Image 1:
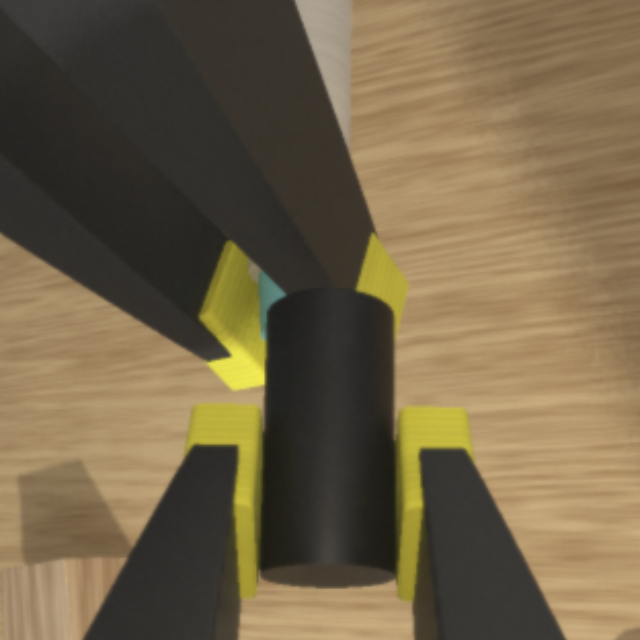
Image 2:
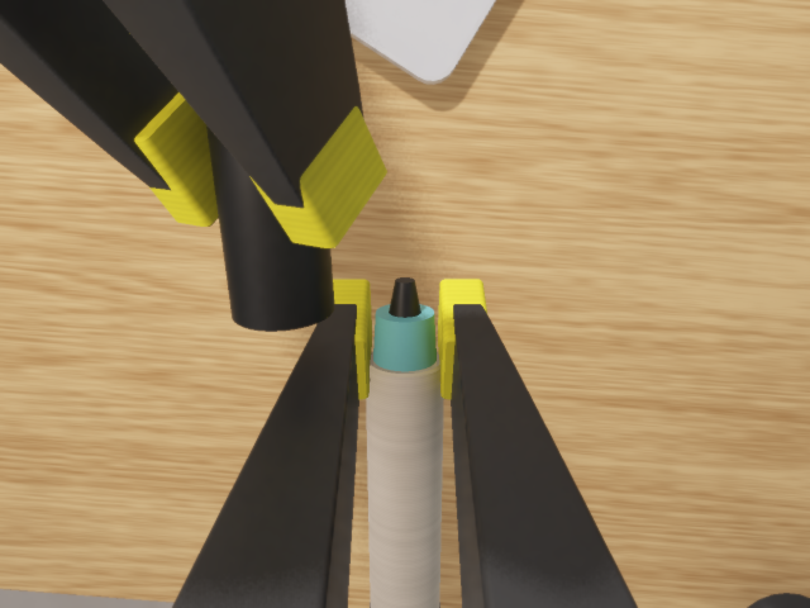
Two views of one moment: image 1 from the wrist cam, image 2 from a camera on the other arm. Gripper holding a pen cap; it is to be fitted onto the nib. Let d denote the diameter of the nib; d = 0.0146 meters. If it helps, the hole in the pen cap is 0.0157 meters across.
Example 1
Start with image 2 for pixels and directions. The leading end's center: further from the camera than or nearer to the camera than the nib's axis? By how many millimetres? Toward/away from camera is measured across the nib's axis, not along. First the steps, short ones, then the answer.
Image 2: leading end at (284, 312), nib at (405, 280)
Image 1: leading end at (330, 314), nib at (296, 375)
Let g be the gap along the axis, d the offset away from image 2's camera, and s the offset to the right in image 2
s ≈ -24.6 mm
In image 2 it looks -6.0 mm out along the axis: 0.96 g + 0.28 d + 0.02 s = -6.0
In image 1 it looks 4.9 mm across the axis (right is positive): 0.65 d - 0.76 s = 4.9
Solving: g = 0.5 mm, d = -21.2 mm
So: Nearer, 21.2 mm

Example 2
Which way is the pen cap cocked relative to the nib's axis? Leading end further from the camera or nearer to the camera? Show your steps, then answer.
Leading end at (284, 312)
10 mm back along its center line: (278, 261)
If it were straight, that would be at (280, 260)
The difference has a component of 0.5 px nearer to the camera
At about 1.49 px/mm, that's 0.5 / 1.49 = 0.3 mm
Its back end leans asin(0.3 / 10) = 2° that way, so its leading end points further from the camera
So: Further

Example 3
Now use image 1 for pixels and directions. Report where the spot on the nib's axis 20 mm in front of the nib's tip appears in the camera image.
(293, 485)

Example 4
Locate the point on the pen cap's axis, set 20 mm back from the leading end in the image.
(329, 443)

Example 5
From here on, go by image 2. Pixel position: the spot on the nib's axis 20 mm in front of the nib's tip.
(405, 189)

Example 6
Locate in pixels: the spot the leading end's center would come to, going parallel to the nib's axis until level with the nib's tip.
(284, 315)

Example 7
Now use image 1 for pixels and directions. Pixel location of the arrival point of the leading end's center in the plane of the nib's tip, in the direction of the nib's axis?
(330, 310)
